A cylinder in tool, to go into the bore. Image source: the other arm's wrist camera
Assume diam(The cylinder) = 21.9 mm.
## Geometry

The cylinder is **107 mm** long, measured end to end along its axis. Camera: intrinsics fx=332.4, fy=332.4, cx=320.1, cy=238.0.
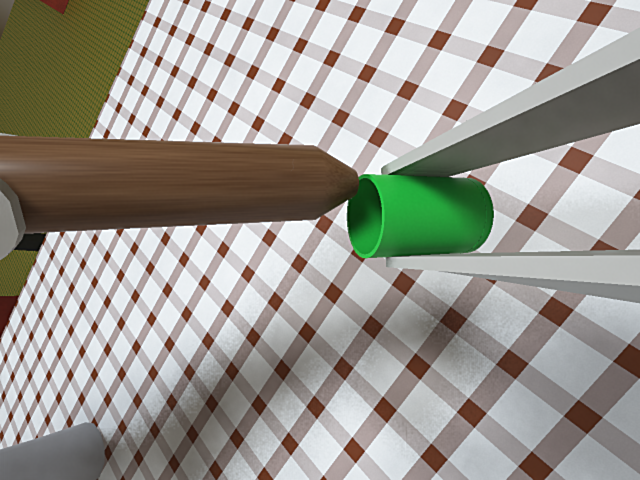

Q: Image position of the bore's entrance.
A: (363, 216)

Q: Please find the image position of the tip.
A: (352, 183)

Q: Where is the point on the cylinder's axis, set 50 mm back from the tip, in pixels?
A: (177, 184)

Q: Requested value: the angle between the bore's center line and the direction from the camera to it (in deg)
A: 64°

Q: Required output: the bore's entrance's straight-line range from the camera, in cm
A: 10.3 cm

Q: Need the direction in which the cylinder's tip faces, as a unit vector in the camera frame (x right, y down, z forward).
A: [0.94, -0.06, 0.32]

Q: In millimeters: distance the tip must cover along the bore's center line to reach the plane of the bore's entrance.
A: 2 mm

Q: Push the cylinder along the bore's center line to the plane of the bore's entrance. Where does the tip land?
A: (359, 183)

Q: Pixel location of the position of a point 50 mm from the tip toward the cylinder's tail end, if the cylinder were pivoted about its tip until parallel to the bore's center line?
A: (177, 177)

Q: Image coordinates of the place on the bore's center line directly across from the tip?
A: (356, 216)

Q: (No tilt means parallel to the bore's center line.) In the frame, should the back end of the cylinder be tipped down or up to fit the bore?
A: up

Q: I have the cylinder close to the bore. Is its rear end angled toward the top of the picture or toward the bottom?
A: Bottom

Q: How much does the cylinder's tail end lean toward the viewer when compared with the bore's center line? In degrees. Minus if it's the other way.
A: 0

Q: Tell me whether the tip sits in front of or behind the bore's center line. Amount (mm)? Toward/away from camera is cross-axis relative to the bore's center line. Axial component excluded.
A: Behind, 3 mm

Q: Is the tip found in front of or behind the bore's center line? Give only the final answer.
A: Behind
